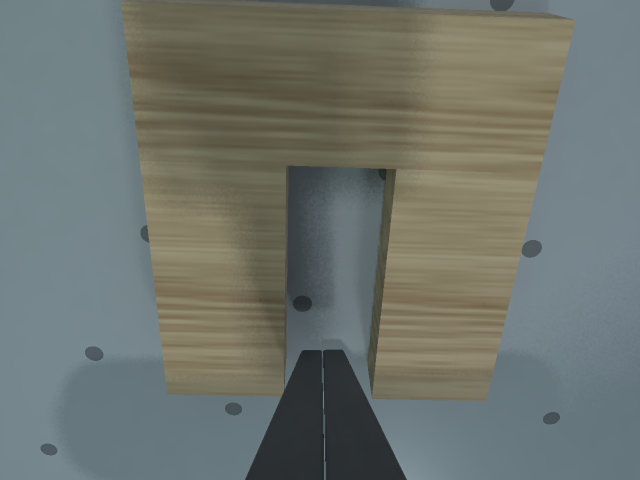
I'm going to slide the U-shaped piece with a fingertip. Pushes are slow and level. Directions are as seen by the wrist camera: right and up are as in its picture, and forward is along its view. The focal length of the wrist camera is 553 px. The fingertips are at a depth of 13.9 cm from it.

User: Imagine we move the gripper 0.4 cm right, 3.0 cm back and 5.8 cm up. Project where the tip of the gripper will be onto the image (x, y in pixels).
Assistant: [343, 97]

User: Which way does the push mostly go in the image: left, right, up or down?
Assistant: up

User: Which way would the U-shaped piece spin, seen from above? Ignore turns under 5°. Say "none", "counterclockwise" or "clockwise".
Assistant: none

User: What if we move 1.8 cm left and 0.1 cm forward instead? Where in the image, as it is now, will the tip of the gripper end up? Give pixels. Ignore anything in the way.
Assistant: [249, 359]

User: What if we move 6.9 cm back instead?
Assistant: [325, 476]
